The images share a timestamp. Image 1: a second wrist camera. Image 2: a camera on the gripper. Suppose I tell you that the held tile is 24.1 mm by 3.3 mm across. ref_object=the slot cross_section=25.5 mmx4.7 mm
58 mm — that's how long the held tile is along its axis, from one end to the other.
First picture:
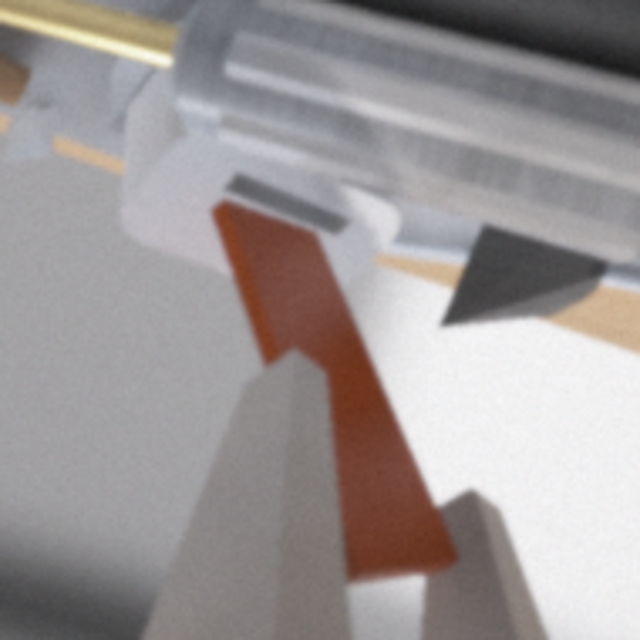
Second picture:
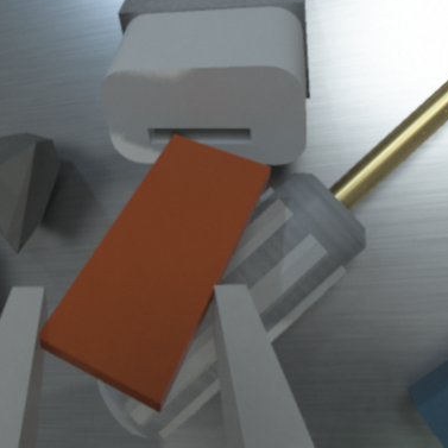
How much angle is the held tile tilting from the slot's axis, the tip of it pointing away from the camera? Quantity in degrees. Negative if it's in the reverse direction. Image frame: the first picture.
-10
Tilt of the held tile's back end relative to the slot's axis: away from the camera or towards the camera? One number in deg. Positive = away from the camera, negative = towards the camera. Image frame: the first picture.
10
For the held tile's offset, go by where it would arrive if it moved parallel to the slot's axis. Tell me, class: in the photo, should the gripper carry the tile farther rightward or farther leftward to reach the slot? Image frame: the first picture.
It should carry it farther rightward.
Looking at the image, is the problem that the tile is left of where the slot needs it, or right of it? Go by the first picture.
It's left of it.
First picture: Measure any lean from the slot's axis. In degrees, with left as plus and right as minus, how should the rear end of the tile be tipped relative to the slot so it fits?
+12°
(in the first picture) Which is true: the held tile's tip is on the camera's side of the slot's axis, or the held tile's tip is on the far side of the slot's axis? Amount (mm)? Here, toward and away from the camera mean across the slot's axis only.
camera's side, 4 mm
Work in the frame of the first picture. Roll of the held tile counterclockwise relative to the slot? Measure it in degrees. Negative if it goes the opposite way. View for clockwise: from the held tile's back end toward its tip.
-10
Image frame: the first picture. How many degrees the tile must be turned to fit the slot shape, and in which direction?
10° counterclockwise
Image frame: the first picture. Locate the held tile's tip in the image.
[265, 220]
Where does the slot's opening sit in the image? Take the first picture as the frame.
[290, 205]
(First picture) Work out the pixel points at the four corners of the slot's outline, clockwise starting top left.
[237, 172], [352, 220], [337, 236], [222, 189]
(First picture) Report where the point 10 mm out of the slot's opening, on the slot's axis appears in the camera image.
[296, 246]
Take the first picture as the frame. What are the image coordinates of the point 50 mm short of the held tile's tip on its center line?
[381, 512]
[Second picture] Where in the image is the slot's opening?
[198, 135]
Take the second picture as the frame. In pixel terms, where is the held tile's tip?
[220, 154]
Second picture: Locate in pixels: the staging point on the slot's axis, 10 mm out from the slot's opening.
[193, 163]
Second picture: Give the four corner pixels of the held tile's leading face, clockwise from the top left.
[174, 133], [271, 166], [269, 176], [174, 143]
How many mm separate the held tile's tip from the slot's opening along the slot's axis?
7 mm
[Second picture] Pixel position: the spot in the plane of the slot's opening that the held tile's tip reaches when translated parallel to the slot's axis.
[223, 136]
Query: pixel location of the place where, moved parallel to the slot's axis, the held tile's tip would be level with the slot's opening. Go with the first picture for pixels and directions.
[262, 193]
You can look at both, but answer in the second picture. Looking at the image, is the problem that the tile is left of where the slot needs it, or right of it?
It's right of it.
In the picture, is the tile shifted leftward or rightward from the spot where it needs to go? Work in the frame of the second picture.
It's shifted rightward.
